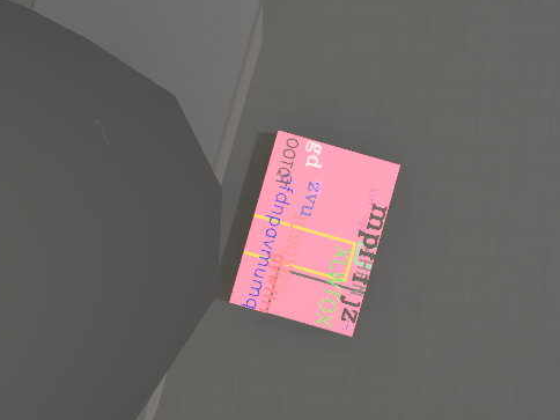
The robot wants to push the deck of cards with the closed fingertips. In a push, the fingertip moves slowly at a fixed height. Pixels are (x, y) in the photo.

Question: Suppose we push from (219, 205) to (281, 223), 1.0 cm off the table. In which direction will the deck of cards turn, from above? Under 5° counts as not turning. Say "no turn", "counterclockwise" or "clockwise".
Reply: no turn
